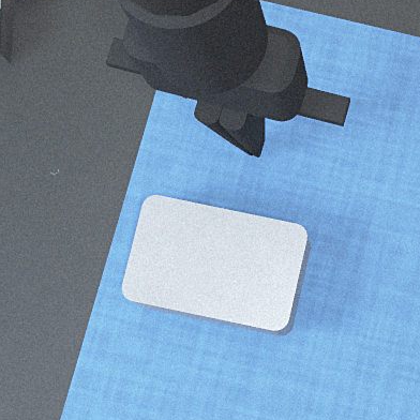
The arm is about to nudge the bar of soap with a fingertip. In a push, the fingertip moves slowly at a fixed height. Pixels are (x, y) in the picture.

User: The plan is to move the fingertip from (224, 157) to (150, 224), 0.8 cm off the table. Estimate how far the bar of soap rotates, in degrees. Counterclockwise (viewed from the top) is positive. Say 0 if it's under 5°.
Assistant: 21
